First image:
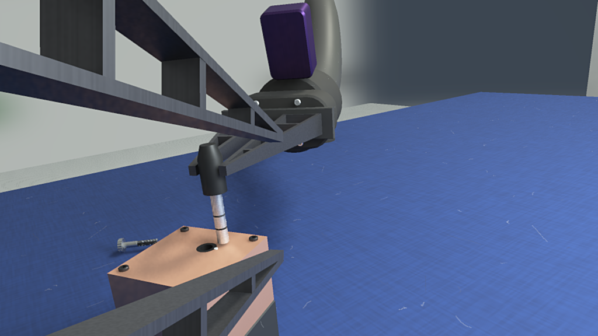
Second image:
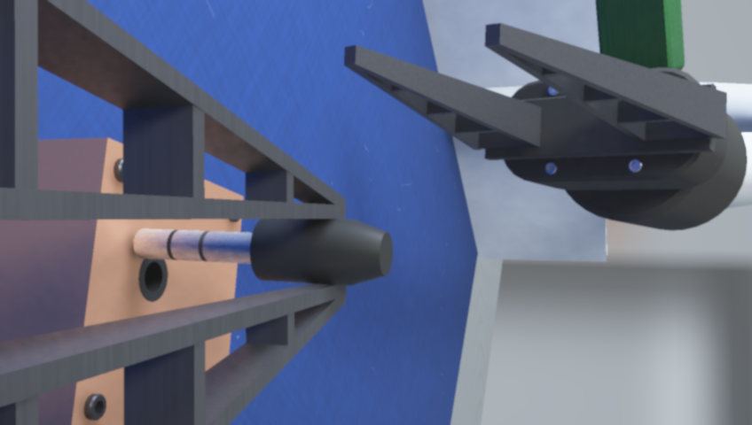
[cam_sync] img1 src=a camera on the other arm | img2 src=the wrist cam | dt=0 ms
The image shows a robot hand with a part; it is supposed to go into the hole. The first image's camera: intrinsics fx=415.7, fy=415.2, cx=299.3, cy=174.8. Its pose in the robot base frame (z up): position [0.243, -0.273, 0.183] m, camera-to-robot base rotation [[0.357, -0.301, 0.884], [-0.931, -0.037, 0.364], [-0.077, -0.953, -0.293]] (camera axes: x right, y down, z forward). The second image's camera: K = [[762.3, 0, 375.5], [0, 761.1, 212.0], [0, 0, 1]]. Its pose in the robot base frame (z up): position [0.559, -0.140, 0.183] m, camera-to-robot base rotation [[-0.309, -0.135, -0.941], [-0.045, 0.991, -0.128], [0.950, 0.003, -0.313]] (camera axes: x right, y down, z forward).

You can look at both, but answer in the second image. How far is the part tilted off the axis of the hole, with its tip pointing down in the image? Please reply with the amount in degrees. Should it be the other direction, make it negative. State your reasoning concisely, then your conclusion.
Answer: Tip at (139, 243)
50 mm back along its center line: (357, 252)
If it were straight, that would be at (358, 247)
The difference has a component of 5.2 px down in the image
At about 5.14 px/mm, that's 5.2 / 5.14 = 1.0 mm
Its rear end leans asin(1.0 / 50) = 1° that way, so its tip points up in the image
=> -1

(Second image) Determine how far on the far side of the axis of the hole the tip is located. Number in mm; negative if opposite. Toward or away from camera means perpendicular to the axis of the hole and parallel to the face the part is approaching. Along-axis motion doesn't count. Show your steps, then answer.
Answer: The second image: tip at (139, 243), hole at (153, 276)
The first image: tip at (223, 243), hole at (206, 247)
Let g be the gap along the axis, d the offset away from the second image's camera, and s the offset downward in the second image
s ≈ -7.2 mm
In the second image it looks -3.4 mm out along the axis: 0.83 g + 0.56 d + 0.01 s = -3.4
In the first image it looks 0.7 mm out along the axis: 0.91 g - 0.35 d + 0.23 s = 0.7
Solving: g = 0.2 mm, d = -6.2 mm
=> -6.2

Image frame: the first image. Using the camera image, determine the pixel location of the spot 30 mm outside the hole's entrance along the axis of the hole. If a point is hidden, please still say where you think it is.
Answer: (198, 195)

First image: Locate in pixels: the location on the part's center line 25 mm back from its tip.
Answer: (216, 200)

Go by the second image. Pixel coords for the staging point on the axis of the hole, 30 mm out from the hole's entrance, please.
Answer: (276, 281)

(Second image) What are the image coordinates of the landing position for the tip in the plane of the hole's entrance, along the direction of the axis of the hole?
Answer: (138, 243)

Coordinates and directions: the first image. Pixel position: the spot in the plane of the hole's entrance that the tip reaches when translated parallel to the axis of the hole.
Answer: (223, 243)

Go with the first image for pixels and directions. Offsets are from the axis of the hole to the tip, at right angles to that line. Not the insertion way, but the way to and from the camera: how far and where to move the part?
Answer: 1.4 mm closer to the camera

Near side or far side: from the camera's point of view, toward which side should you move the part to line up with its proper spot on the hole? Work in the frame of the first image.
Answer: Near side

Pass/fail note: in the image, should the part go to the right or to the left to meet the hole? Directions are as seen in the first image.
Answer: To the left
